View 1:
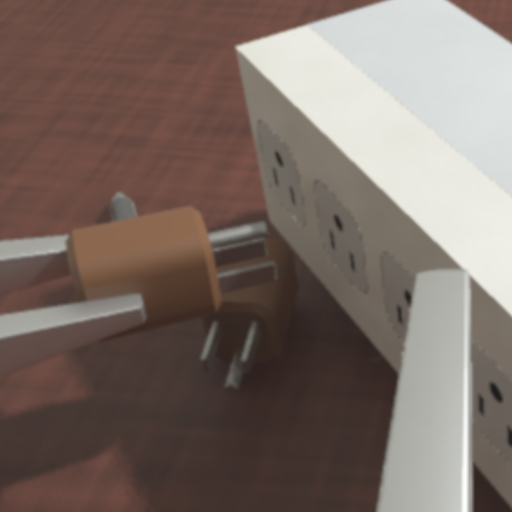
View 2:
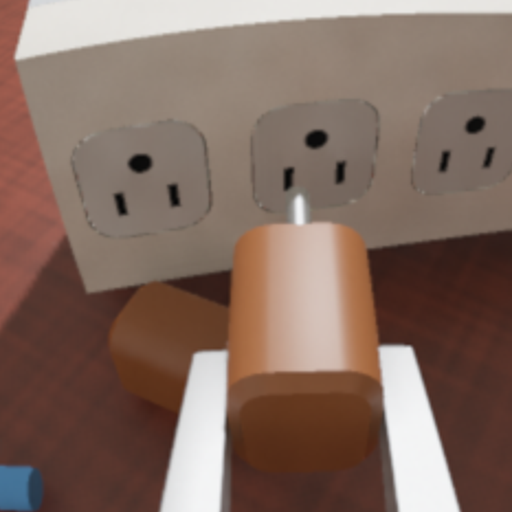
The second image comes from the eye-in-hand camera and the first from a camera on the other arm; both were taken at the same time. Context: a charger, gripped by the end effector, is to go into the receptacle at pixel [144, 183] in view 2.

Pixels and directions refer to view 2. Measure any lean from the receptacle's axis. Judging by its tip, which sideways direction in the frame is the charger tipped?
Right
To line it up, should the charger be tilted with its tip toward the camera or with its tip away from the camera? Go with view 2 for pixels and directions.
Tilt it 4.0° with its tip toward the camera.
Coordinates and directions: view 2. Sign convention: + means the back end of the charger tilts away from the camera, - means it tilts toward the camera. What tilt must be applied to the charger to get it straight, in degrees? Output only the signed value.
+4.0
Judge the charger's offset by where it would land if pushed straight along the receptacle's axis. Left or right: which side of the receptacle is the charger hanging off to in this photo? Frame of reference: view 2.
right
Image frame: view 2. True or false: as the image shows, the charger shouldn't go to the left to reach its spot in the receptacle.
False
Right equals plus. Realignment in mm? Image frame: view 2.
-32 mm
